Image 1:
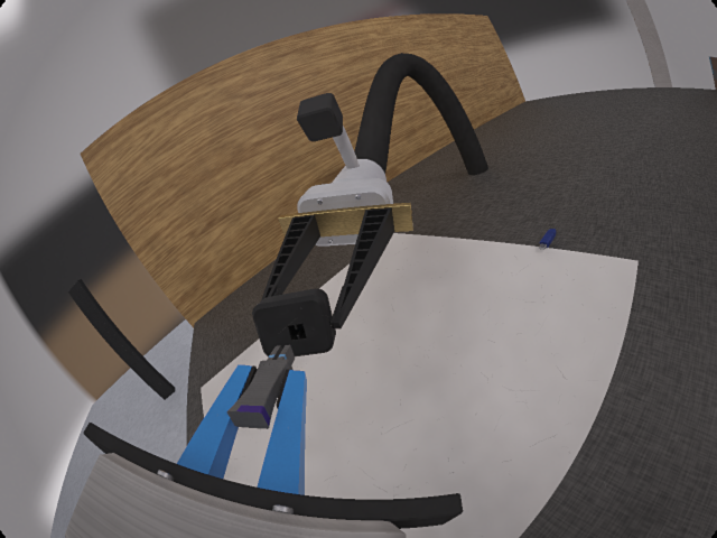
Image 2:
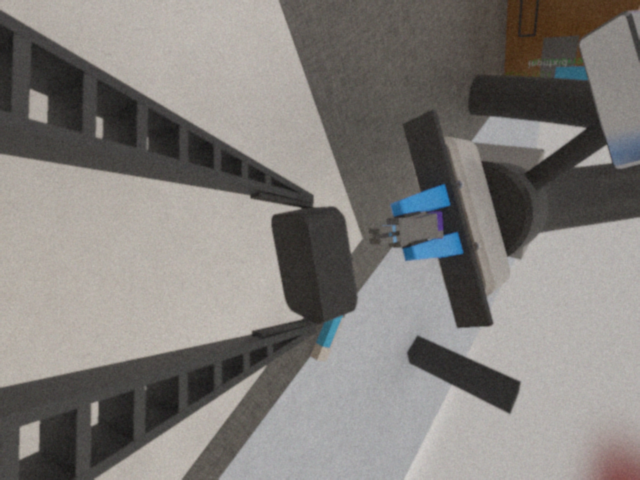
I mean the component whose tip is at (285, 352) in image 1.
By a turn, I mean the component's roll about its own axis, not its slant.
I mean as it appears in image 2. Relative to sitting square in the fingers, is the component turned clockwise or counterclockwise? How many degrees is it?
clockwise, 12°
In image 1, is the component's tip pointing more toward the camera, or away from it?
away
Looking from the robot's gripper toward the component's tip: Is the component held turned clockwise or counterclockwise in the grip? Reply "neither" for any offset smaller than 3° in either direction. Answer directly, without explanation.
counterclockwise
